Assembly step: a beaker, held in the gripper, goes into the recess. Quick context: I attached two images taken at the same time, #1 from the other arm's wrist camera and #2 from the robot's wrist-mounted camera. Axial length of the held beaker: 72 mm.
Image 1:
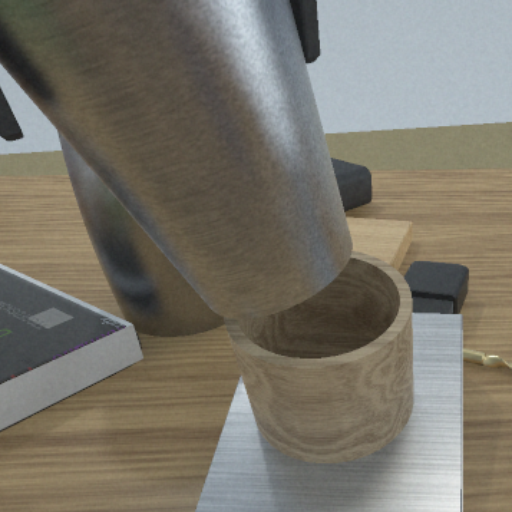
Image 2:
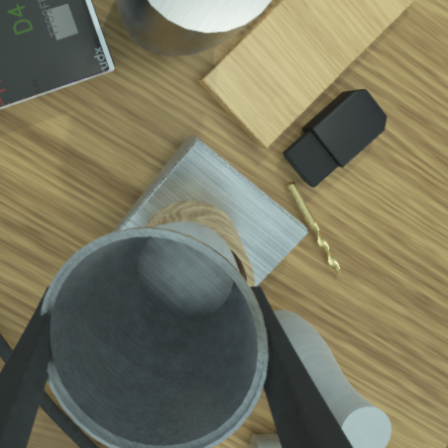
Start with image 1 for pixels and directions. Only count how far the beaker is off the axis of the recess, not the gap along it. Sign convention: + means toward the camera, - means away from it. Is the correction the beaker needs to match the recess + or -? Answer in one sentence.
The correction is +.
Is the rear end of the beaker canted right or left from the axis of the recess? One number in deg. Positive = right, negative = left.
-15
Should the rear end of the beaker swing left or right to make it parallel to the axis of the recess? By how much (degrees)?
15 degrees right
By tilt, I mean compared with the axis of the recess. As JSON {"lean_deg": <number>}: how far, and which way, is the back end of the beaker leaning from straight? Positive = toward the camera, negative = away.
{"lean_deg": -6}
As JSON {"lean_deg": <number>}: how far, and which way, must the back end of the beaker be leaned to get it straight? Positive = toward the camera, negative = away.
{"lean_deg": 6}
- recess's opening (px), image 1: [319, 302]
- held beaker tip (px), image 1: [279, 267]
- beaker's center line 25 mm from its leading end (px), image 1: [232, 177]
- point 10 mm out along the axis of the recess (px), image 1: [313, 270]
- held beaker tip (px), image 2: [185, 271]
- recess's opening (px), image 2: [195, 285]
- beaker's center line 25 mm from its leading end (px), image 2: [175, 290]
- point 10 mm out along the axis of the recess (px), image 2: [197, 297]
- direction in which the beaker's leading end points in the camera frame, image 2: [0.19, -0.04, 0.98]
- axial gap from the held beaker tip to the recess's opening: 7 mm
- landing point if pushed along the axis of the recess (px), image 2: [184, 263]
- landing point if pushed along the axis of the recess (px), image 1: [283, 290]
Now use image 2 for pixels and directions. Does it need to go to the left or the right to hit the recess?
right
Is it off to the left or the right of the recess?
left
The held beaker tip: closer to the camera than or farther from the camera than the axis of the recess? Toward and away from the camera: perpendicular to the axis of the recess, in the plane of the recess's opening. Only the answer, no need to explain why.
closer
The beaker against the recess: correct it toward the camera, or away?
away
